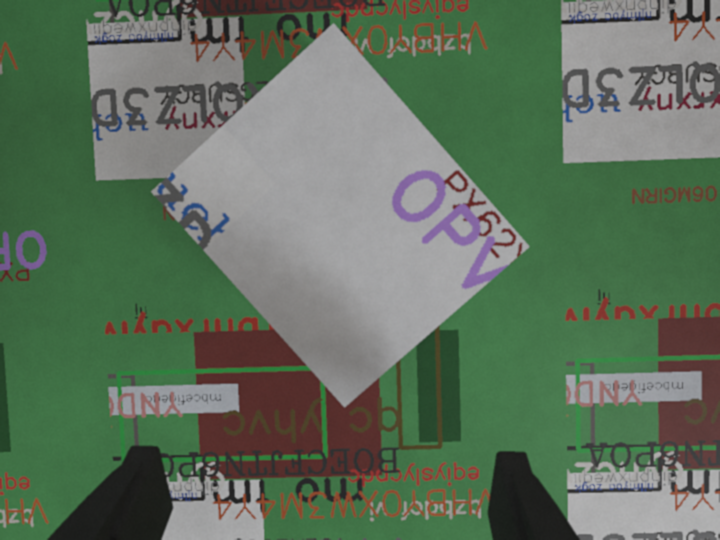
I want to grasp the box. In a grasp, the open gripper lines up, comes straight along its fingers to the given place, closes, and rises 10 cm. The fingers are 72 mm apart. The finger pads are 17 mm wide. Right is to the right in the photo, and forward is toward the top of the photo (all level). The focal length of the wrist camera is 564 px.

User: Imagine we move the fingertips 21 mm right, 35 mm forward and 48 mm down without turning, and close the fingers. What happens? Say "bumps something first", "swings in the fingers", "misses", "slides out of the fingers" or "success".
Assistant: bumps something first

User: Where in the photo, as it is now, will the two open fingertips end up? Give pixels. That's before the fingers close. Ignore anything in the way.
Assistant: (292, 299) and (531, 301)

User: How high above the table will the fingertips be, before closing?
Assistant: 29 mm

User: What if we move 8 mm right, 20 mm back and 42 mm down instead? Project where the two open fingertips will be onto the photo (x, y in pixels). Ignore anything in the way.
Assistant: (246, 482) and (487, 486)

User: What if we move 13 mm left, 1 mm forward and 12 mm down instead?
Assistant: (134, 454) and (428, 458)

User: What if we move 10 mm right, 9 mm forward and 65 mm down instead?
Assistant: (268, 369) and (483, 371)

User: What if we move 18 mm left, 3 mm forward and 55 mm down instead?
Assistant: (174, 395) and (398, 398)
